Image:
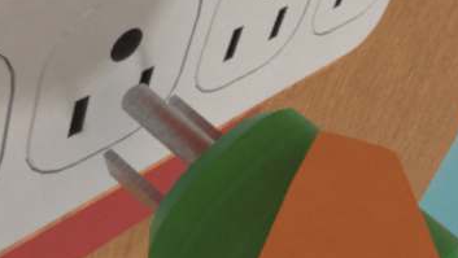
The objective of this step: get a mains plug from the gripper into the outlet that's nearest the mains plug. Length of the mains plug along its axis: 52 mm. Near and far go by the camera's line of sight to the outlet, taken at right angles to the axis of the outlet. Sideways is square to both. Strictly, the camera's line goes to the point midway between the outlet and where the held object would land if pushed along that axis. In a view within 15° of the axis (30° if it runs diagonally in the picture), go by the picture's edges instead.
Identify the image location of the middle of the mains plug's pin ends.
[136, 115]
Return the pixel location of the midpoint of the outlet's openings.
[118, 75]
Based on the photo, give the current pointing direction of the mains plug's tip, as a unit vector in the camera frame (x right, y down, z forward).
[-0.77, -0.57, 0.30]
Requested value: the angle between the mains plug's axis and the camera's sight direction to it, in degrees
64°
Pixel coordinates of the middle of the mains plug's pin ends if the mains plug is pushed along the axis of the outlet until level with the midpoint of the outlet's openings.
[112, 94]
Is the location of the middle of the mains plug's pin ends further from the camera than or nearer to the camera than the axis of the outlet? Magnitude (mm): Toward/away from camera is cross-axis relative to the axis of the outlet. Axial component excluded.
further, 2.5 mm
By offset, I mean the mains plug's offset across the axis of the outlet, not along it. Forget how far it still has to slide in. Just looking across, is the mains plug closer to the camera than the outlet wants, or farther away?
farther away
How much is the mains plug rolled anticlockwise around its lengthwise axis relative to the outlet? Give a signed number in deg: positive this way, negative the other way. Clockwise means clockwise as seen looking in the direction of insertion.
+24
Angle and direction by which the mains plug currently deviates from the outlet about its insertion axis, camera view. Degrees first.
24° counterclockwise
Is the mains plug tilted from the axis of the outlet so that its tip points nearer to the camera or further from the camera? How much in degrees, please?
0°
